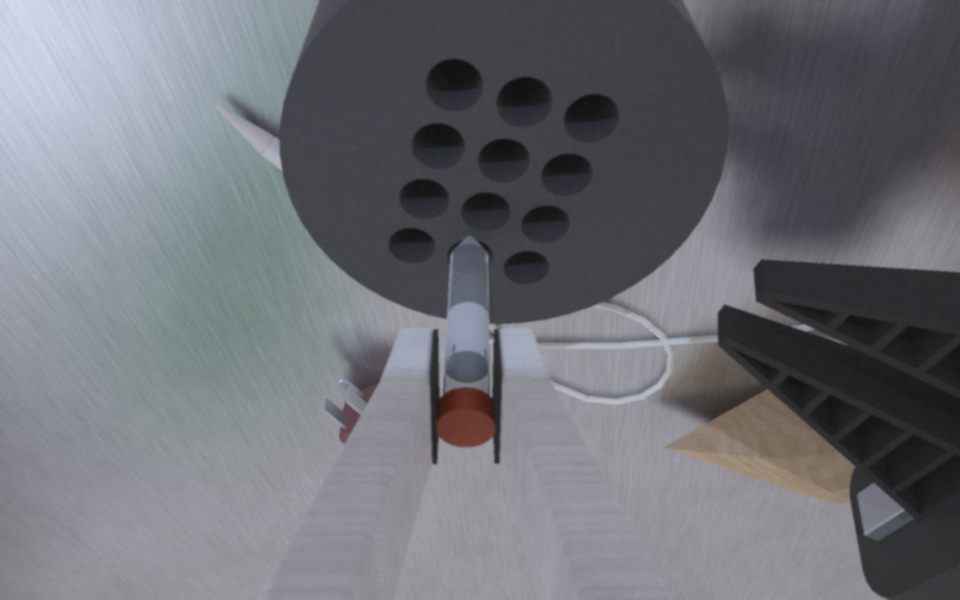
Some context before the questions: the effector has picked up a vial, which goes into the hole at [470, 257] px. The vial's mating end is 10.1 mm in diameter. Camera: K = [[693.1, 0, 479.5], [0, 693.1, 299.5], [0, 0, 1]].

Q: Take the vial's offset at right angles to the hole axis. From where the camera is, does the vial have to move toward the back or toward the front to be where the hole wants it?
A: back
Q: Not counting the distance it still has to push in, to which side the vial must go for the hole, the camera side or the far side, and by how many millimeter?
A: To the far side, 6.9 mm.
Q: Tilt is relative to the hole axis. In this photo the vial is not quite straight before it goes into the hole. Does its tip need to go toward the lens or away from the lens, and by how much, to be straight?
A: Toward the lens, 6°
